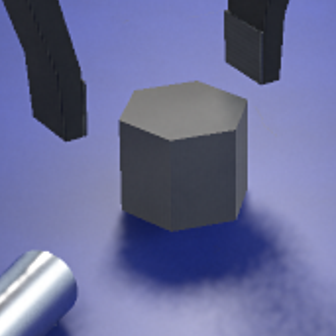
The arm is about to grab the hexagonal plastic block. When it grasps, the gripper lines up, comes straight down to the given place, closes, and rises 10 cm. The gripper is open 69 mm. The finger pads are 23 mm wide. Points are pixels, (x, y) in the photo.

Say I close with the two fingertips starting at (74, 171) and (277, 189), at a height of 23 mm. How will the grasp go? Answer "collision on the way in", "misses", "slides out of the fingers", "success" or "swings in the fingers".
slides out of the fingers
